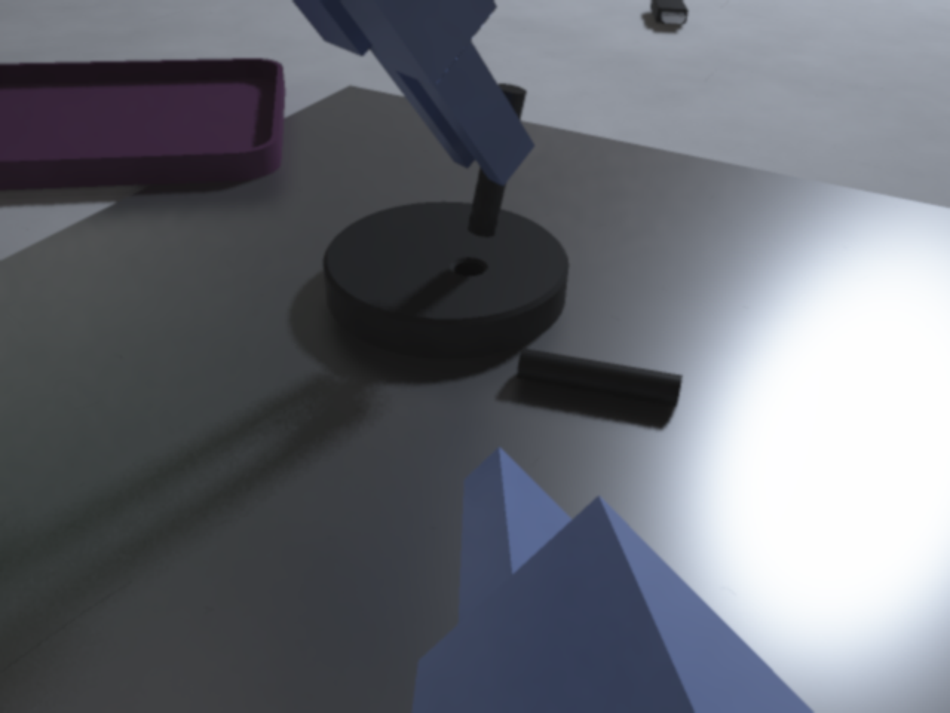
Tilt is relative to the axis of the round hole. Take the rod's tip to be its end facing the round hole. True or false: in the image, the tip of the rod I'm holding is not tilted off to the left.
False
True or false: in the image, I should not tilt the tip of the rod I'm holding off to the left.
True
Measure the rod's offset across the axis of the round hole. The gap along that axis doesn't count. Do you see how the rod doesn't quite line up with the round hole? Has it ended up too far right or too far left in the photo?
It's ended up too far right.
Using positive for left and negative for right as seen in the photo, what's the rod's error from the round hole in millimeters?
-3.4 mm
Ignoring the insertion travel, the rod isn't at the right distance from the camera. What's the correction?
Bring it closer to the camera.
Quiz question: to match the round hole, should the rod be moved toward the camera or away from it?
Toward it
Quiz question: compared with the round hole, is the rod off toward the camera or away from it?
Away from it
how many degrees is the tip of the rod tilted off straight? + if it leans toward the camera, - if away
+3.8°
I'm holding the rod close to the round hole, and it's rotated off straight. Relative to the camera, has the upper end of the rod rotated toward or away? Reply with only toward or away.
away
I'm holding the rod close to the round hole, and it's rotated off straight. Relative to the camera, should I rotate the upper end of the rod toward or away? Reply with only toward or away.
toward
